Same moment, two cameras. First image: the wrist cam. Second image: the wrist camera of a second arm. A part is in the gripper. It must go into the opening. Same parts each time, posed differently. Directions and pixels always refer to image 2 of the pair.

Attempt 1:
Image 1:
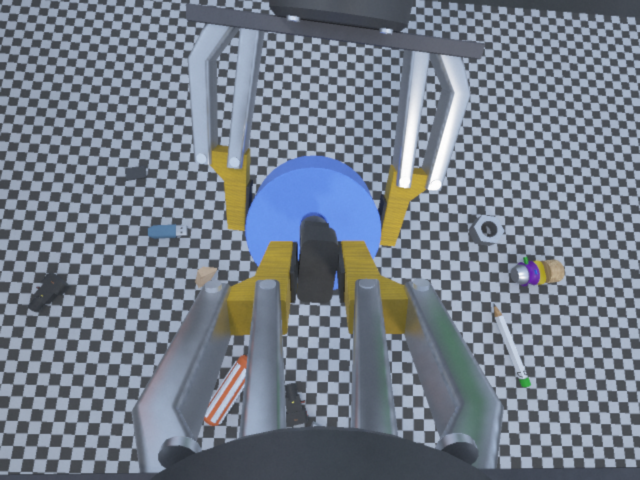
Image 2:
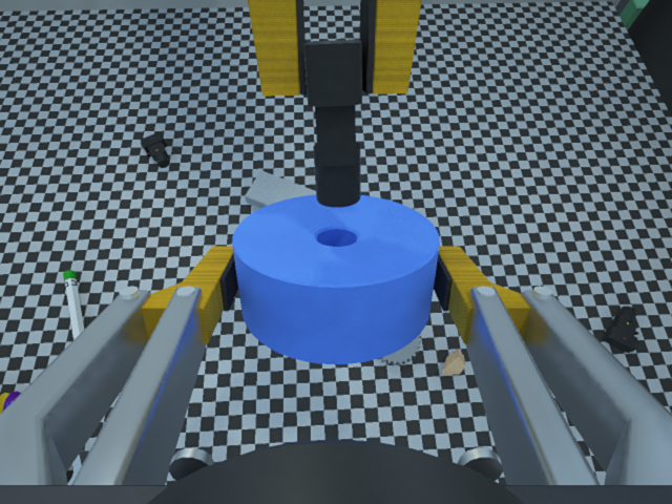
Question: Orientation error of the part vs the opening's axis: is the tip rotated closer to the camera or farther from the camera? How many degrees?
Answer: 0°

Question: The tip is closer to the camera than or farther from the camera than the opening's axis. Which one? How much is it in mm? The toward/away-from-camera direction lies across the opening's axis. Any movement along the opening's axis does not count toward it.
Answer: closer, 4 mm

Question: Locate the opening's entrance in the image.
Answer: (336, 235)

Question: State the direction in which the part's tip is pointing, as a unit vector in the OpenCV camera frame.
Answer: [0.04, 0.87, 0.49]

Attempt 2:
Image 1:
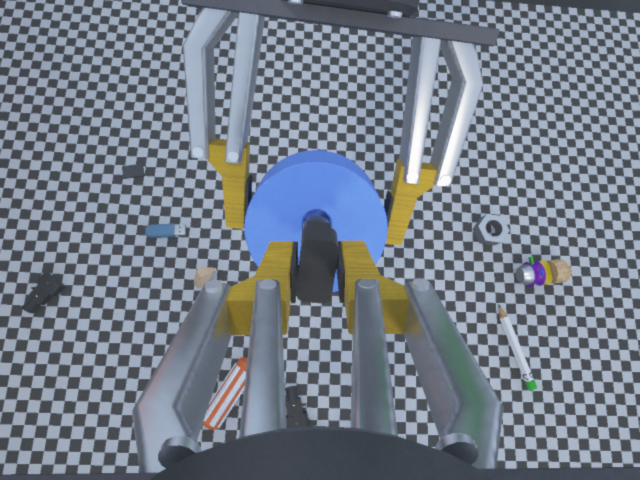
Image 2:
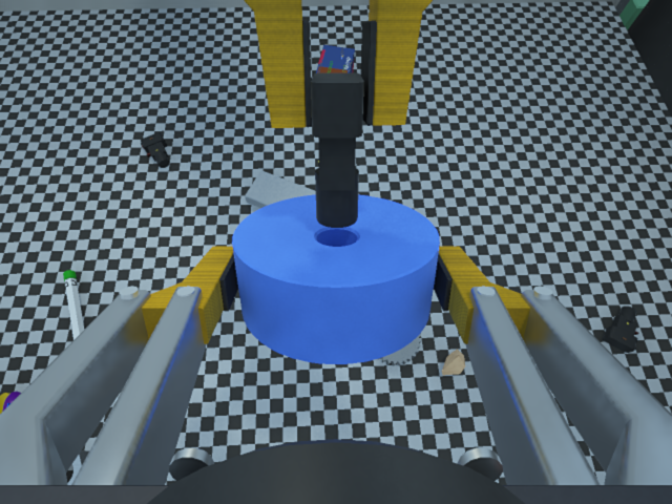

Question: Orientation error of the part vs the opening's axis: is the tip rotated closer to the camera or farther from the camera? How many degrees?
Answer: 0°

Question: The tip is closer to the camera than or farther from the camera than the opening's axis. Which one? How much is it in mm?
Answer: 0 mm

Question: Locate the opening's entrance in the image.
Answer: (336, 235)

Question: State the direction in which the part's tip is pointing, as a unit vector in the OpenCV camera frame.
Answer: [0.00, 0.88, 0.48]

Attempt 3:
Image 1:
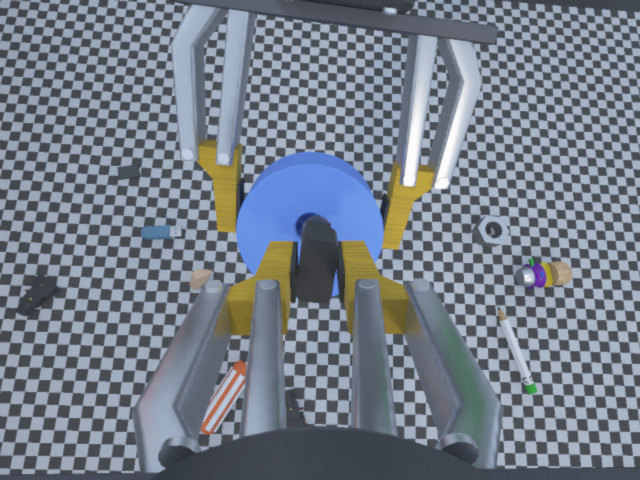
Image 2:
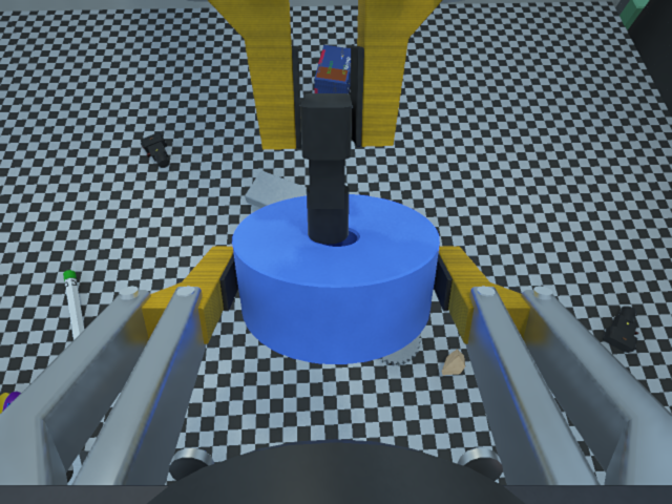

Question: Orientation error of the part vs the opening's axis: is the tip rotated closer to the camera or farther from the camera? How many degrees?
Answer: 0°

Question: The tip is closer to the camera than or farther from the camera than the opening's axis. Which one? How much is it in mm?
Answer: 0 mm

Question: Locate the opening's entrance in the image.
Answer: (336, 235)

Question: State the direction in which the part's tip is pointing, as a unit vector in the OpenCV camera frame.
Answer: [0.00, 0.88, 0.48]

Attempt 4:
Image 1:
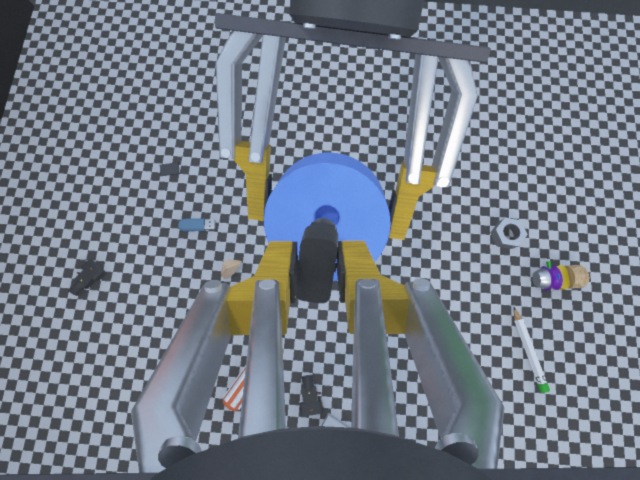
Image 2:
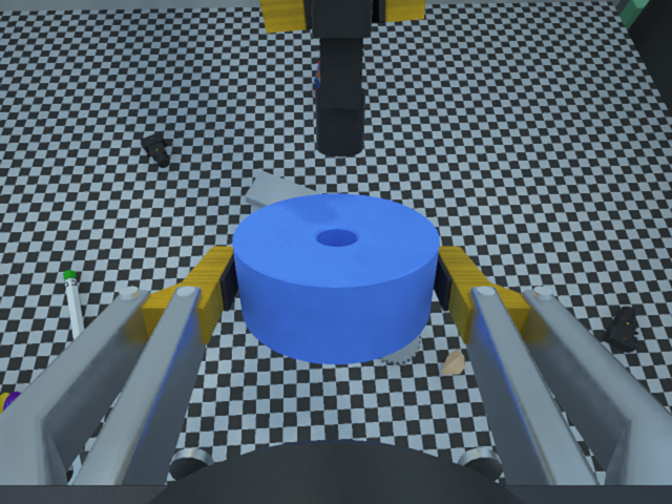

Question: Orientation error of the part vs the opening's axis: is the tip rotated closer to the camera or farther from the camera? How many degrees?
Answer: farther, 2°

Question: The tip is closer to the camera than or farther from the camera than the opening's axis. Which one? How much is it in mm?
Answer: closer, 4 mm

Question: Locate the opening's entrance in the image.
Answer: (336, 235)

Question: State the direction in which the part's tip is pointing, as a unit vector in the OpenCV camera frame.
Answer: [0.00, 0.86, 0.51]

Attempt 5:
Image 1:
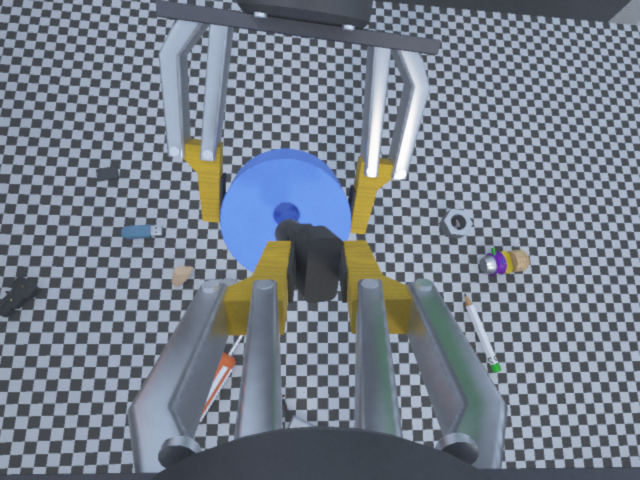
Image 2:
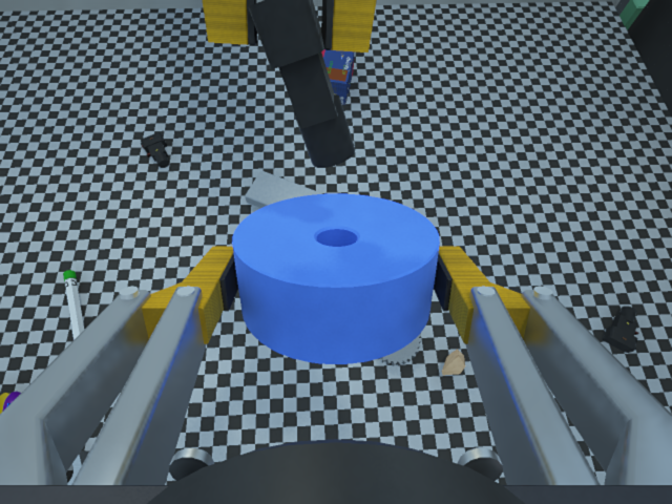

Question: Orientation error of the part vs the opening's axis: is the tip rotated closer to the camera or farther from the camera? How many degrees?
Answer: farther, 4°

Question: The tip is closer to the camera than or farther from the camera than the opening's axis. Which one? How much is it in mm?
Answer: closer, 2 mm

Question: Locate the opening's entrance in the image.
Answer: (336, 235)

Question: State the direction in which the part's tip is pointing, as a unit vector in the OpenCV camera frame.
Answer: [0.30, 0.80, 0.51]
